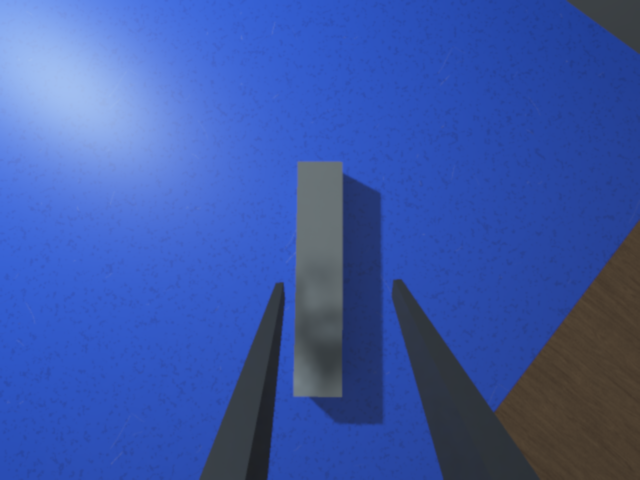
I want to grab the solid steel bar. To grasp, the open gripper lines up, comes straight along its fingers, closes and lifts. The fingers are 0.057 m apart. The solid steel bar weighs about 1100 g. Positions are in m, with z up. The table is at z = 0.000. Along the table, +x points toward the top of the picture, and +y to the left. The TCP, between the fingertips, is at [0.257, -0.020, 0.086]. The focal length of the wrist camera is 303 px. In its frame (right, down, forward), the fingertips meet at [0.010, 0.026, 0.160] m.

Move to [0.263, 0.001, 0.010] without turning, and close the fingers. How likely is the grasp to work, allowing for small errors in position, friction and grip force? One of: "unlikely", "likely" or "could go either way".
could go either way
